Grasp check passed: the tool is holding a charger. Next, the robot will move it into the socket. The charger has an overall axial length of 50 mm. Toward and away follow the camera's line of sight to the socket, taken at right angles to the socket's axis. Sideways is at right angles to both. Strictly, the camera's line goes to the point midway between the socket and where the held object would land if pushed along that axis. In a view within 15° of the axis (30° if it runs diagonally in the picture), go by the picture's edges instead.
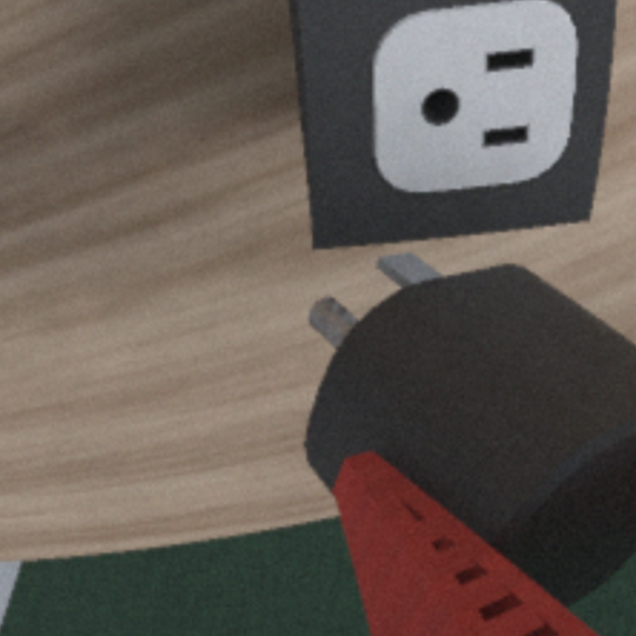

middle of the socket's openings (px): (477, 102)
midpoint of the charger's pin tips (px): (354, 304)
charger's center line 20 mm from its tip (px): (440, 382)
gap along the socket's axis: 21.8 mm
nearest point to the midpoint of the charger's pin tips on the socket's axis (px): (513, 194)
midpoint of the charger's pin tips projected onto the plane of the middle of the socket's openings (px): (342, 206)

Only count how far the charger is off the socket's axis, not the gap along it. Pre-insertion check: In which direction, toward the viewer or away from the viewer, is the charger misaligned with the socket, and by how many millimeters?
Away from the viewer, 10.3 mm

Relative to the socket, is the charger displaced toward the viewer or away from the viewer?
Away from the viewer

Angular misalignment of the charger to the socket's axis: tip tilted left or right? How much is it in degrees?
left, 31°

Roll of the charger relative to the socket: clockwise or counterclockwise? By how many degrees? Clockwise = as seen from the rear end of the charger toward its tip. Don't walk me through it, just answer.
clockwise, 17°

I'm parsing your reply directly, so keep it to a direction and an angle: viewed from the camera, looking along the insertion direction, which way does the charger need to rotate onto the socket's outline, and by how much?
counterclockwise 17°
